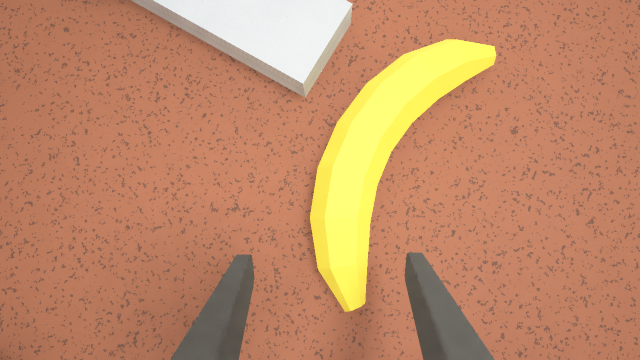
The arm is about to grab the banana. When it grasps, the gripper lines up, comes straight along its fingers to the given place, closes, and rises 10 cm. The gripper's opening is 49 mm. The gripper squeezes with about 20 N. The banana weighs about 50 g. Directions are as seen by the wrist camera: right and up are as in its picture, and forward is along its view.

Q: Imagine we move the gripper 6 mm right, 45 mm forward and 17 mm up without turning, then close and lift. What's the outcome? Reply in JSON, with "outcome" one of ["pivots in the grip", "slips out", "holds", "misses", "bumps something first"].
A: {"outcome": "holds"}

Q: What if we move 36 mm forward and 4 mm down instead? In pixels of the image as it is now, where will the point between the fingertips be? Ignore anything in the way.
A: (327, 257)

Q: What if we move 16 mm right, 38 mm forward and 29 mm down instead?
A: (366, 315)

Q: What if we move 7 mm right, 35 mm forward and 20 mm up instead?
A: (344, 198)

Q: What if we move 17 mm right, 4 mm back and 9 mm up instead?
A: (382, 240)

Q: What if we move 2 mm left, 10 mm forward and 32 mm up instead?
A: (323, 166)

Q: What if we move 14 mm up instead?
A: (329, 222)

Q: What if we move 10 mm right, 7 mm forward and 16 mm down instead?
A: (357, 309)
